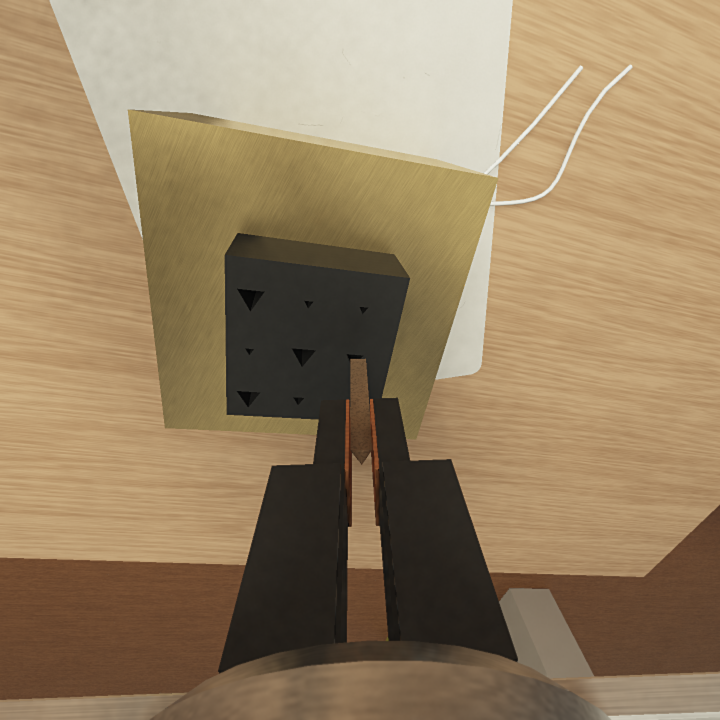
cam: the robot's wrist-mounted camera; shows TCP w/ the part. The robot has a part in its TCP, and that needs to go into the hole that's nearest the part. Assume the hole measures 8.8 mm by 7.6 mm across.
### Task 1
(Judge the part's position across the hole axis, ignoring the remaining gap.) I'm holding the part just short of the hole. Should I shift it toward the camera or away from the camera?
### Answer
I should shift it away from the camera.
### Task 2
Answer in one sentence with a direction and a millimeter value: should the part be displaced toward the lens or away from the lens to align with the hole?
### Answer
It should be displaced 4.2 mm away from the lens.
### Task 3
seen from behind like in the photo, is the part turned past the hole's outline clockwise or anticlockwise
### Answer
anticlockwise
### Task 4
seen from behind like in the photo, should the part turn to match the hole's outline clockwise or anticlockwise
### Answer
clockwise
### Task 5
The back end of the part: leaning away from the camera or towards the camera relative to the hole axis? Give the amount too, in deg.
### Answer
Towards, 6 deg
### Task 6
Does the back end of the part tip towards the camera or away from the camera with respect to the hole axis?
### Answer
Towards
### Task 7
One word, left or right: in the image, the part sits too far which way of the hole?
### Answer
right
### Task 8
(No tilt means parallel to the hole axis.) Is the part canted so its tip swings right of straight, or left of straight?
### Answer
Right
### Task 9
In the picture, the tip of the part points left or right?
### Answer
right
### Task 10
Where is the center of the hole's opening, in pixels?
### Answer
(354, 359)
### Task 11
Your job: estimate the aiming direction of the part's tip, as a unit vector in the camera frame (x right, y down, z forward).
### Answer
[-0.02, -0.46, 0.89]
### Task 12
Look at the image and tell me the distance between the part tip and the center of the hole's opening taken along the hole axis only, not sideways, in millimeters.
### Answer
10.2 mm
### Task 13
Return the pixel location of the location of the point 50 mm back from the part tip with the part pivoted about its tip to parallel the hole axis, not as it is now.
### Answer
(373, 429)
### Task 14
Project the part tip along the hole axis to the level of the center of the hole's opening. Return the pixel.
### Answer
(356, 352)
